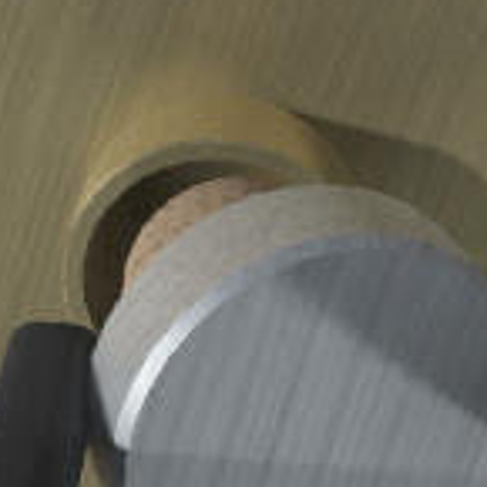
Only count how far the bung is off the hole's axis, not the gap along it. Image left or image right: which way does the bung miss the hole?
Image right
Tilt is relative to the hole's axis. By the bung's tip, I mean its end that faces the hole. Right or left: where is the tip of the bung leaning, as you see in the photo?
left
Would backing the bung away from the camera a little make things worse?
No
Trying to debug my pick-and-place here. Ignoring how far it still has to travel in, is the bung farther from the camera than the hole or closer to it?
Closer
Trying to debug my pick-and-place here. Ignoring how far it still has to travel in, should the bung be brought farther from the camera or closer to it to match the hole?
Farther
